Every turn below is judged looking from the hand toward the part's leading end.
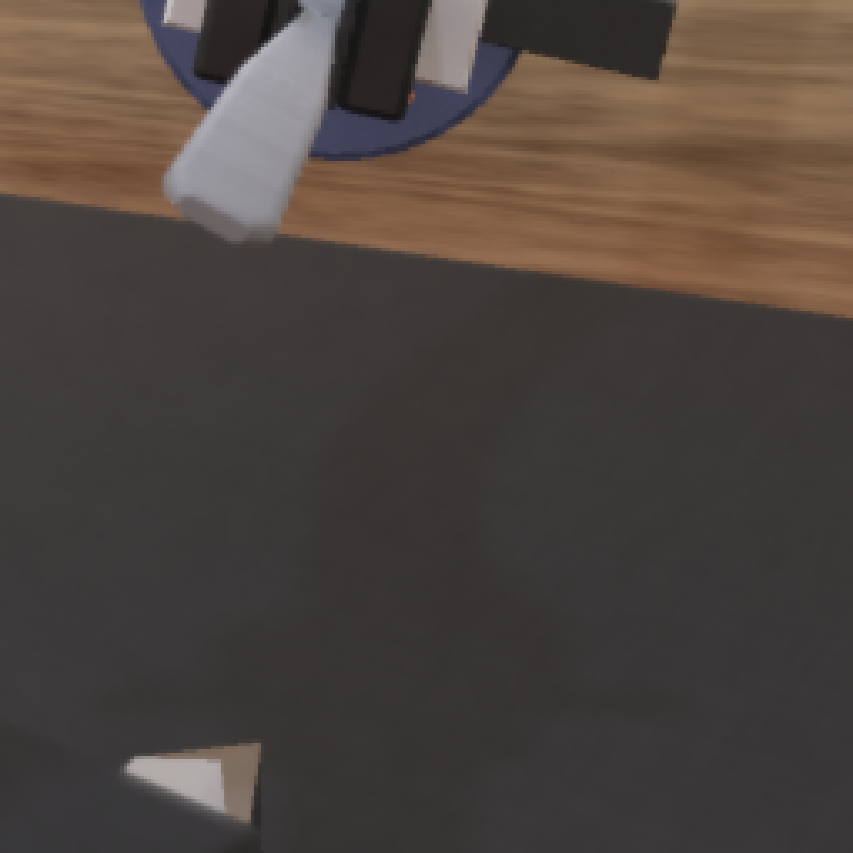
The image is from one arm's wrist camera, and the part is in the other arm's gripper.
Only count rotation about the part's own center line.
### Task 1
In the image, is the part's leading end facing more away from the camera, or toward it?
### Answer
Toward
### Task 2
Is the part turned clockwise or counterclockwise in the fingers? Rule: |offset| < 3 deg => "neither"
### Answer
Counterclockwise
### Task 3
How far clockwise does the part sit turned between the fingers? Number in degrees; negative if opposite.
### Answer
-16
